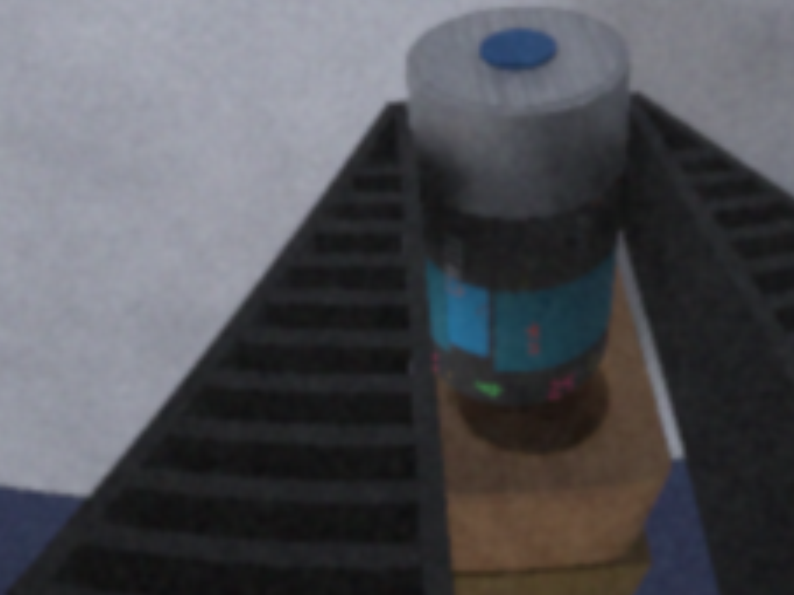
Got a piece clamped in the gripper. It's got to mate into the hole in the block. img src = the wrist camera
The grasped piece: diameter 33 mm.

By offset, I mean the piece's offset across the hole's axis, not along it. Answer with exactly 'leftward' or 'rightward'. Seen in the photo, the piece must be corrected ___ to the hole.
rightward

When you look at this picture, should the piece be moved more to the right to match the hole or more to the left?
right

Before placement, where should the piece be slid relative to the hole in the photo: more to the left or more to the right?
It should be slid more to the right.

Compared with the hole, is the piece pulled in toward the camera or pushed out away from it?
Pulled in

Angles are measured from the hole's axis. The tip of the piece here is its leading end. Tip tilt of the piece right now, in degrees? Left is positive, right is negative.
-5.9°

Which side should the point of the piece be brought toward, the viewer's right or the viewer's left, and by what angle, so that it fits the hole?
The viewer's left, 5.9°

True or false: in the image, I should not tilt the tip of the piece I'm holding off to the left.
False
